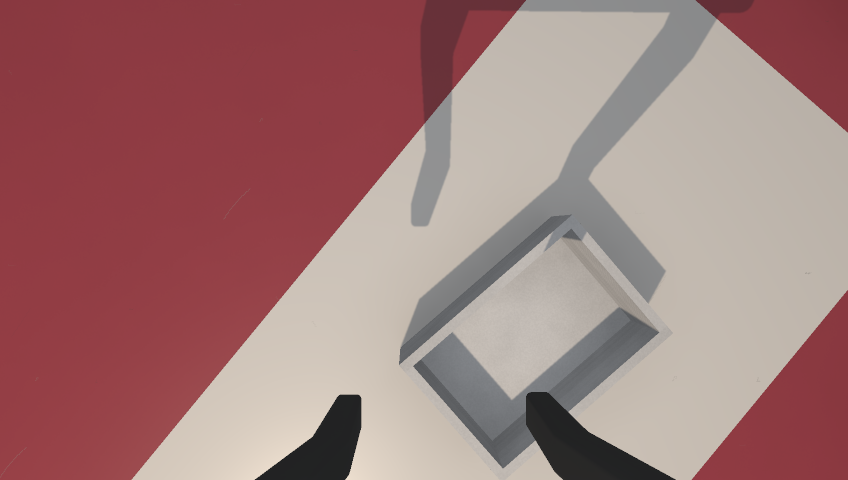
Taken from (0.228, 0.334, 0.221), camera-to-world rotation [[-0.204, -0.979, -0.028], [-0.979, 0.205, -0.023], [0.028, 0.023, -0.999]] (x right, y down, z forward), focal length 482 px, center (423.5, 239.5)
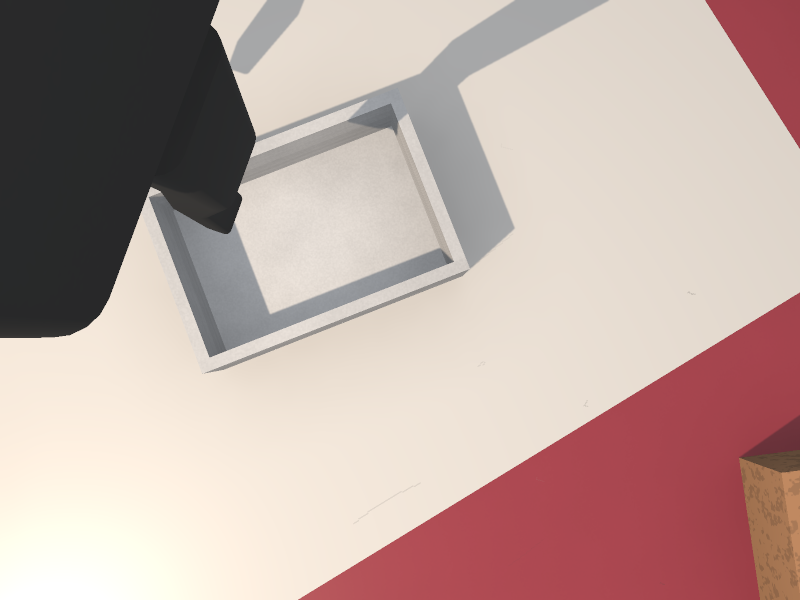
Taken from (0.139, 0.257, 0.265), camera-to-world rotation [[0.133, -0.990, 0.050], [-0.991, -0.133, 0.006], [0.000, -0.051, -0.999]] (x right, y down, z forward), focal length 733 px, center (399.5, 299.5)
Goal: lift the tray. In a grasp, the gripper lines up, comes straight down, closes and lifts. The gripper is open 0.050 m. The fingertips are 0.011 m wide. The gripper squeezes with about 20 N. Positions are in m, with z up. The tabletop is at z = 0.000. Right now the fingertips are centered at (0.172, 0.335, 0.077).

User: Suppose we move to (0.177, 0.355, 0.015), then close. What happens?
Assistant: It's held firmly, and lifts cleanly.

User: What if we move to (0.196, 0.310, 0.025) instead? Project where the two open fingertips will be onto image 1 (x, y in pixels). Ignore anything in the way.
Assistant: (422, 293) and (543, 292)

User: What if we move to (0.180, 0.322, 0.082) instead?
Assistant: (397, 383) and (567, 381)

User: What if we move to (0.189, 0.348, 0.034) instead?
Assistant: (331, 334) and (459, 333)

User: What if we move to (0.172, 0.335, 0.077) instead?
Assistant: (361, 412) and (525, 410)

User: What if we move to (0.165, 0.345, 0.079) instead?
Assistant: (333, 444) and (500, 442)

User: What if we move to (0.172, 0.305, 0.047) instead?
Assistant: (449, 364) and (586, 363)

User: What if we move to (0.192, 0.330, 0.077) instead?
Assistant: (362, 344) and (527, 343)

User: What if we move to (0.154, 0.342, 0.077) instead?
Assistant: (351, 472) and (515, 470)
